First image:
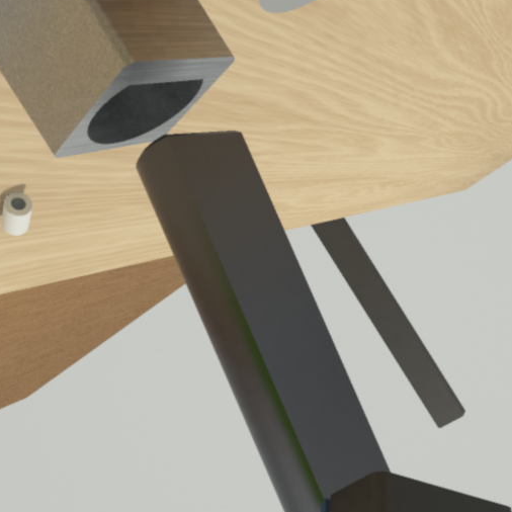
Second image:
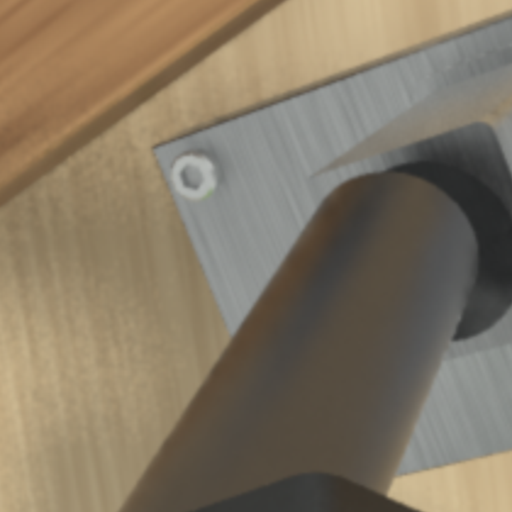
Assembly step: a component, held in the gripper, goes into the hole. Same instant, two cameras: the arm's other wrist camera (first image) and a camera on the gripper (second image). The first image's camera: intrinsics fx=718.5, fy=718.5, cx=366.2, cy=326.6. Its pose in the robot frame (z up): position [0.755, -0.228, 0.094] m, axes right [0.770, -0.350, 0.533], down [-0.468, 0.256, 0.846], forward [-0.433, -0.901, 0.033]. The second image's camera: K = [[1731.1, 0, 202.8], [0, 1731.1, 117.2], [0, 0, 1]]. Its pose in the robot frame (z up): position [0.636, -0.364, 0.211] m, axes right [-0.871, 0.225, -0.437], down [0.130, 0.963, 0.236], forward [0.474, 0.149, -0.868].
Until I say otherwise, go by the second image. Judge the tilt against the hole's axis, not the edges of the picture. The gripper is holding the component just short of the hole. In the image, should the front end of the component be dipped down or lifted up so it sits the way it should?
down
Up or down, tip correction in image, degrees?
Down 6°
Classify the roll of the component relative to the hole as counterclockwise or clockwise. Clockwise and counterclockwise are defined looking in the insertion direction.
counterclockwise
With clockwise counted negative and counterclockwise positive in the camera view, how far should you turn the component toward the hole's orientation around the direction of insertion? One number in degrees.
-7°
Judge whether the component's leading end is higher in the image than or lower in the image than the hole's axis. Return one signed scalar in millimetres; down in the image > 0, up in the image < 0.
-2.5
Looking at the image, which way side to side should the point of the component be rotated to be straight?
Right
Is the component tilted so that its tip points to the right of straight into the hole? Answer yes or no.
no
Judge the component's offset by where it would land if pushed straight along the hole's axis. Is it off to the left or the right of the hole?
left
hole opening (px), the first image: [146, 106]
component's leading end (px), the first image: [187, 145]
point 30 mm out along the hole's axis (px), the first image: [256, 279]
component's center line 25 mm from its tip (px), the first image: [253, 297]
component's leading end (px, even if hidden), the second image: [394, 248]
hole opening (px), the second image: [430, 252]
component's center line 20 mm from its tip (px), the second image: [343, 344]
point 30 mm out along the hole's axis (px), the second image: [317, 359]
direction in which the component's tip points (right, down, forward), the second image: [0.32, -0.35, 0.88]
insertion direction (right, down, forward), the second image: [0.44, -0.24, 0.87]
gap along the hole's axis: 7.3 mm
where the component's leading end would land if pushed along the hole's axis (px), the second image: [418, 226]
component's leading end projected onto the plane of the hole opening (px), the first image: [161, 104]
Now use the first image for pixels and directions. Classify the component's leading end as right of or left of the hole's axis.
right
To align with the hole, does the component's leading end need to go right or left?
left
